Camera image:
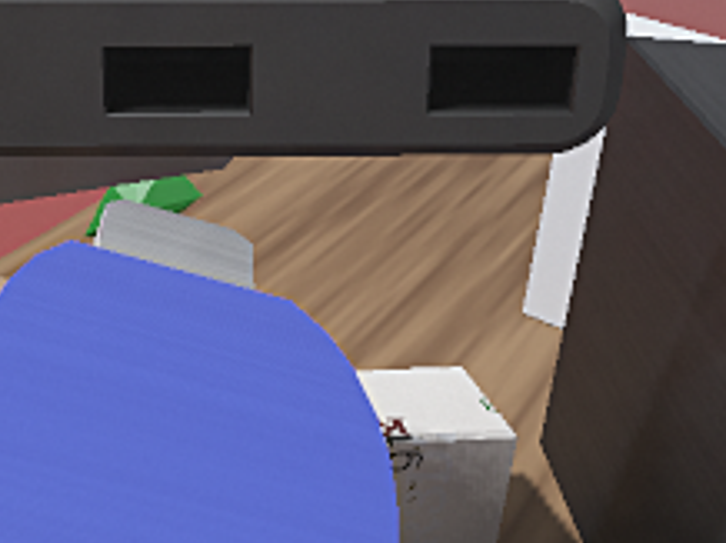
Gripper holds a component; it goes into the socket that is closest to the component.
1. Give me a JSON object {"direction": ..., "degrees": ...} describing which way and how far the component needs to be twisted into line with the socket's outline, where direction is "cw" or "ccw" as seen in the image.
{"direction": "ccw", "degrees": 17.6}
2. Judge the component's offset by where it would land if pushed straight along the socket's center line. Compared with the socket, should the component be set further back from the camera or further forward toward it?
Further forward
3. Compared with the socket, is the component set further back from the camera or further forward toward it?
Further back
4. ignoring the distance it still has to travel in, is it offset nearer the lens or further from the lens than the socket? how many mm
further from the lens, 4.4 mm
